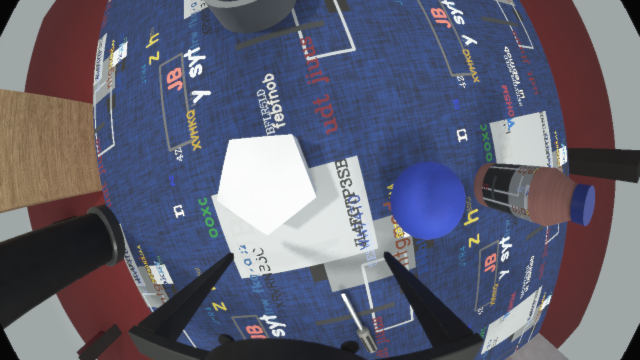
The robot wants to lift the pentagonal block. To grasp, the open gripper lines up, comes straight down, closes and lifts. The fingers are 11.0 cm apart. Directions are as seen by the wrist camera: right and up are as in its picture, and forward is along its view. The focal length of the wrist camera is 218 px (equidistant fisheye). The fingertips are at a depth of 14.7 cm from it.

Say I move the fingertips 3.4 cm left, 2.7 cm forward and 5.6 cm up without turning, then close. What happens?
It's held firmly, and lifts cleanly.
